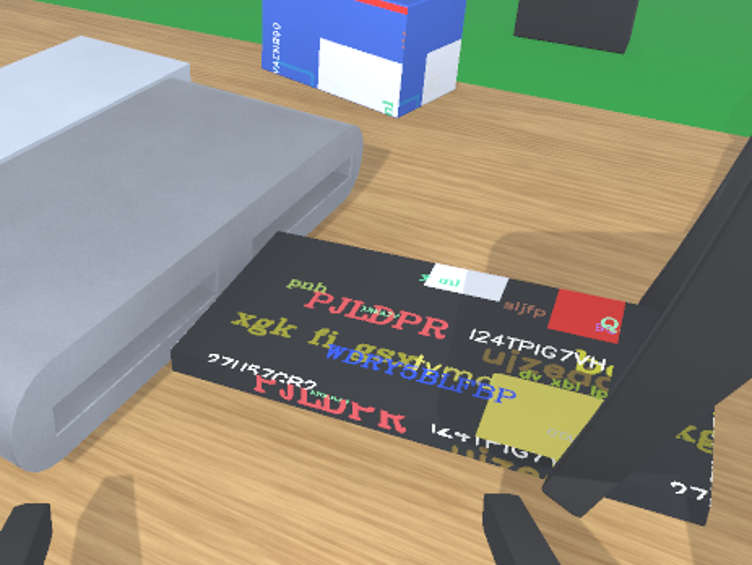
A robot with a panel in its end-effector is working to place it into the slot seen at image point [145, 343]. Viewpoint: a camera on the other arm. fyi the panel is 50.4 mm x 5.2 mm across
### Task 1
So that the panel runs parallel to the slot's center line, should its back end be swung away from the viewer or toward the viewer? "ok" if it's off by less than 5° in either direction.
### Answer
ok

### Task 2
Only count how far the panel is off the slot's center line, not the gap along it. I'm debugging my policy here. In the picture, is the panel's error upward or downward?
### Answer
Upward

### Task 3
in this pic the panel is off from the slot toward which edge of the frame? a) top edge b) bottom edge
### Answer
a

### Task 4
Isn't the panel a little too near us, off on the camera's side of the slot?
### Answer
No

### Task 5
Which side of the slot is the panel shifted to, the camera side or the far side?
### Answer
The far side, 18 mm.
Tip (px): (229, 293)
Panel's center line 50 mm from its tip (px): (449, 347)
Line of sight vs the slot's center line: 59.3°
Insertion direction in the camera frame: [-0.85, -0.26, 0.45]
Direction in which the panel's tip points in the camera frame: [-0.90, -0.16, 0.40]
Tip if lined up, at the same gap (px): (162, 351)
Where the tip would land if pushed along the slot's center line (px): (213, 287)
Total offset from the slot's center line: 24 mm
